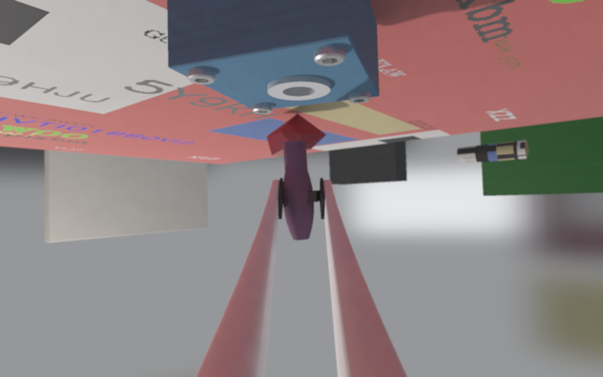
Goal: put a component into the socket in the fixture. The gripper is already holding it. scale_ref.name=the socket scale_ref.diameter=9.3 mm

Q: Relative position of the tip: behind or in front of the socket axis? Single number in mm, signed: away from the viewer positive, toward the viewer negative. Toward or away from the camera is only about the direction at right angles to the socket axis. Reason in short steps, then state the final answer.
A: Tip at (294, 142), socket at (299, 91)
Gap along the axis ≈ 9.1 mm
Pushed straight in, it lands at (293, 117)
Its miss has a component of 25.2 px away from the viewer
Scale that way ≈ 0.79 px/mm
Offset = 25.2 / 0.79 = 31.9 mm
So: 31.9
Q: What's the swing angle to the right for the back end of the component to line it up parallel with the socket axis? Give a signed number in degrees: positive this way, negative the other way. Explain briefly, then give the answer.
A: Tip at (294, 142)
30 mm back along its center line: (300, 223)
If it were straight, that would be at (296, 224)
The difference has a component of 3.5 px to the right
At about 2.74 px/mm, that's 3.5 / 2.74 = 1.3 mm
Its back end leans asin(1.3 / 30) = 2° that way, so its tip points to the left
So: -2
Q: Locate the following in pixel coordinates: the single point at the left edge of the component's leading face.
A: (283, 142)
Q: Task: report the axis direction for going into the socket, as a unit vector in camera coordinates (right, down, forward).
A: [-0.03, -1.00, 0.04]
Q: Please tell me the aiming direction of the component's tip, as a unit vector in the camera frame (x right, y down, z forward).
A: [-0.07, -1.00, -0.01]
